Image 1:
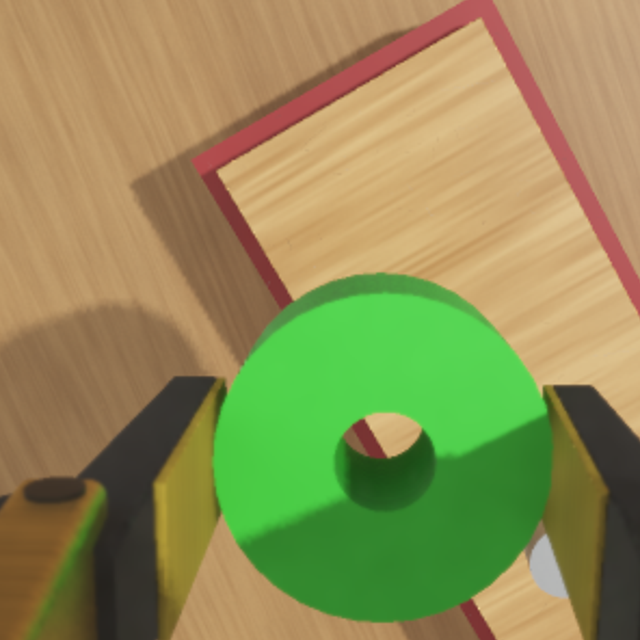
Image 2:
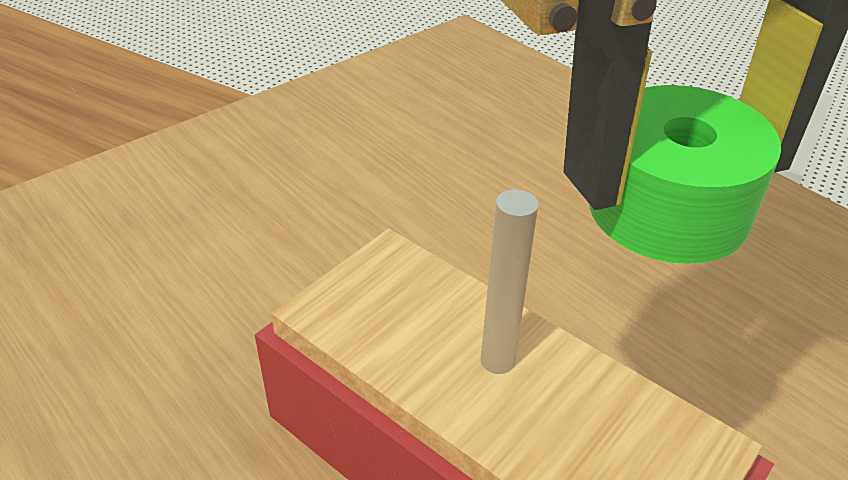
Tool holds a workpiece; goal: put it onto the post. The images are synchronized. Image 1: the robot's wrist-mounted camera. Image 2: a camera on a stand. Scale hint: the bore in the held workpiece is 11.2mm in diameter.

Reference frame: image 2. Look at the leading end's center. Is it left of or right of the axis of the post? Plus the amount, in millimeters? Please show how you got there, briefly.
Leading end at (668, 208), post at (517, 202)
Gap along the axis ≈ 10.0 mm
Pushed straight on, it lands at (659, 240)
Its miss has a component of 146.4 px right
Scale that way ≈ 4.08 px/mm
Offset = 146.4 / 4.08 = 35.9 mm
Final answer: 35.9 mm right
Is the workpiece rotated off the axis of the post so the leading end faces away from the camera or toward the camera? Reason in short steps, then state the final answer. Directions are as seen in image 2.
If it were straight, the workpiece would be seen about 53° from end-on
It's seen about 51° from end-on
Its tail end leans 53 - 51 = 2° toward the camera, so its leading end points away from the camera
Final answer: away
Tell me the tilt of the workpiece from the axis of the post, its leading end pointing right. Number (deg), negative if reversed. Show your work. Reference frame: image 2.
Leading end at (668, 208)
20 mm back along its center line: (688, 138)
If it were straight, that would be at (689, 136)
The difference has a component of 0.8 px left
At about 4.79 px/mm, that's 0.8 / 4.79 = 0.2 mm
Its tail end leans asin(0.2 / 20) = 1° that way, so its leading end points right
Final answer: 1
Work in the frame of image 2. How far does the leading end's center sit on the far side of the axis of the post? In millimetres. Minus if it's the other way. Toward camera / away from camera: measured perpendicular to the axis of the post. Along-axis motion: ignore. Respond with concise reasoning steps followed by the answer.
Image 2: leading end at (668, 208), post at (517, 202)
Image 1: leading end at (380, 416), post at (567, 562)
Let g be the gap along the axis, d the offset away from image 2's camera, and s the offset to the right in image 2
s ≈ 35.8 mm
In image 2 it looks 2.7 mm out along the axis: 0.79 g + 0.61 d - 0.07 s = 2.7
In image 1 it looks -15.2 mm across the axis (right is positive): -0.85 d - 0.52 s = -15.2
Solving: g = 9.7 mm, d = -4.0 mm
Final answer: -4.0
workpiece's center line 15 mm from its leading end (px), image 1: (383, 446)
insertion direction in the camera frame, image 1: [-0.03, -0.20, 0.98]
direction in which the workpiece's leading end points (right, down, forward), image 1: [-0.06, -0.17, 0.98]
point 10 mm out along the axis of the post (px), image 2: (521, 170)
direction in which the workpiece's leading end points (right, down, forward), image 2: [0.00, 0.72, 0.69]
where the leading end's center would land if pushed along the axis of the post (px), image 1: (381, 397)
